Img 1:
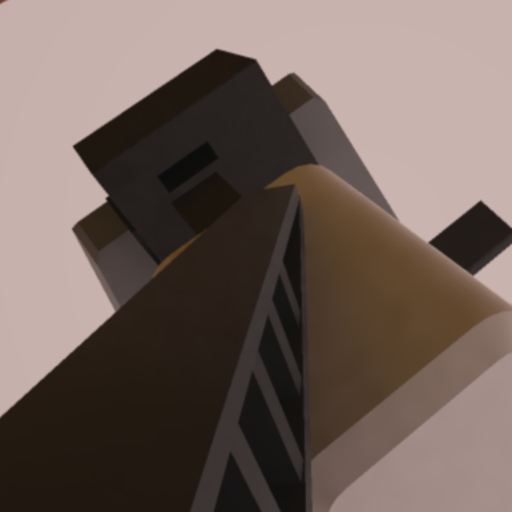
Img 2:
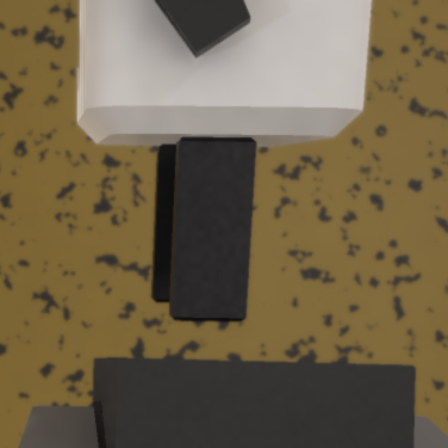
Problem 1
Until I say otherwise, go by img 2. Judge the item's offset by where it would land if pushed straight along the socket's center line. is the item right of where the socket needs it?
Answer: no
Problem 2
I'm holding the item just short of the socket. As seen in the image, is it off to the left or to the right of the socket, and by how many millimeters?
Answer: To the left, 1.3 mm
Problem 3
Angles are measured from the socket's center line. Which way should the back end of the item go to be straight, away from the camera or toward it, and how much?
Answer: Away from the camera, 10 degrees.
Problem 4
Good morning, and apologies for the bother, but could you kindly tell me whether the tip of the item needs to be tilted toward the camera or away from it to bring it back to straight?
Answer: Toward
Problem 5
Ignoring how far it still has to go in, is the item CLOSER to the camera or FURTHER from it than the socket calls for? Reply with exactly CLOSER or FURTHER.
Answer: CLOSER
